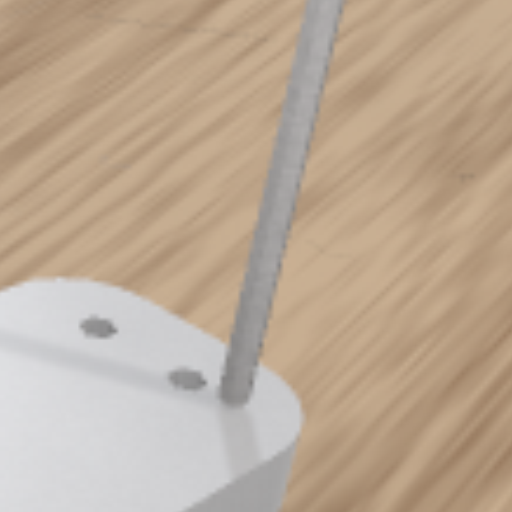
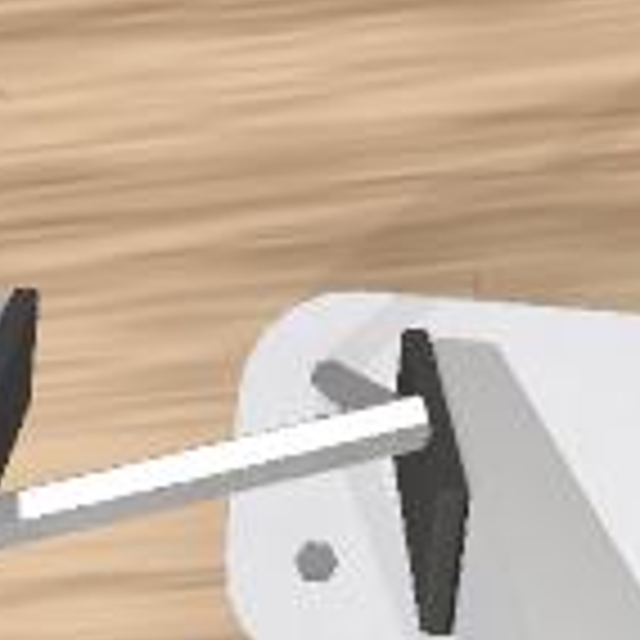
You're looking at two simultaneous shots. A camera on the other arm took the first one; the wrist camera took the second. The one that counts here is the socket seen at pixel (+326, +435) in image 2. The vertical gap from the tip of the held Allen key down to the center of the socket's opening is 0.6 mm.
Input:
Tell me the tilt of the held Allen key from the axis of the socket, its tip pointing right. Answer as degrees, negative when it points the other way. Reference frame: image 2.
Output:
-3

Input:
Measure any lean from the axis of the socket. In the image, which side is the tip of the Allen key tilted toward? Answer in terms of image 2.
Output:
Left

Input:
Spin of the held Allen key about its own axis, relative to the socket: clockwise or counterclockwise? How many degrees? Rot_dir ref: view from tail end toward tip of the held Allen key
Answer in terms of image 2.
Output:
Can't tell exactly from this view: somewhere between 5° clockwise and 26° counterclockwise. A closer look or another angle would help.

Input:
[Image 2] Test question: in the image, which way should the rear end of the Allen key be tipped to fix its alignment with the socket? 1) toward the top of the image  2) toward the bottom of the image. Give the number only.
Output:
2

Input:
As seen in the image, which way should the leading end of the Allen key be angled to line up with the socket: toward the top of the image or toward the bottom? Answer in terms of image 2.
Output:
top

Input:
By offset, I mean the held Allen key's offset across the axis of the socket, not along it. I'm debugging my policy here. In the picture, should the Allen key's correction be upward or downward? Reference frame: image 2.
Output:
Downward

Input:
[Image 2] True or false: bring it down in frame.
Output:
True
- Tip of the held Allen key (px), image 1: [233, 398]
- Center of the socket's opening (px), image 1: [186, 379]
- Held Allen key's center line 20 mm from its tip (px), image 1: [272, 227]
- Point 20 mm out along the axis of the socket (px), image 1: [224, 204]
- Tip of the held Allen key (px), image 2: [327, 376]
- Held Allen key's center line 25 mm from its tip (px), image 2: [343, 387]
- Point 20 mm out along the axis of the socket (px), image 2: [325, 457]
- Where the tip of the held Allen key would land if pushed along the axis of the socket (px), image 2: [327, 375]
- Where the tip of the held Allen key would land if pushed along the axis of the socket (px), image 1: [232, 403]

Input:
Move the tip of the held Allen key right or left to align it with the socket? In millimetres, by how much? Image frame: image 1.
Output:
Left, 5 mm

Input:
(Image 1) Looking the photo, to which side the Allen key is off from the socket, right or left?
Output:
Right
